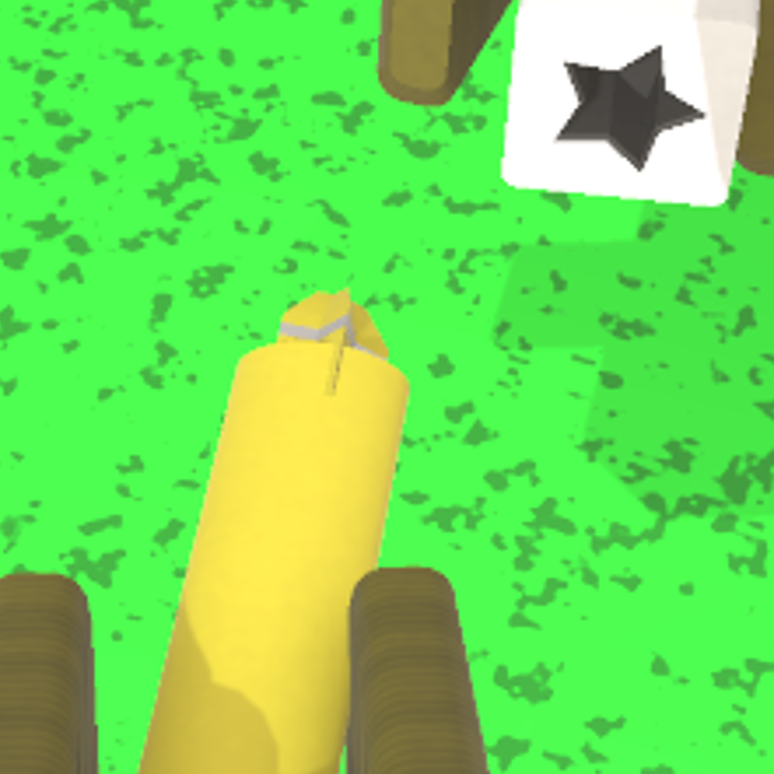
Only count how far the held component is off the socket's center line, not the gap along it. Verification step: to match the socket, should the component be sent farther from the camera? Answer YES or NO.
NO
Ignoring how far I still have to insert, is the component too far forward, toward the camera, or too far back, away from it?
It's too far back.
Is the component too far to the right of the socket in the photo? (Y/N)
N
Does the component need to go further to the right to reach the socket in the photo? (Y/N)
Y
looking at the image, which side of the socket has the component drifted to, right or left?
left
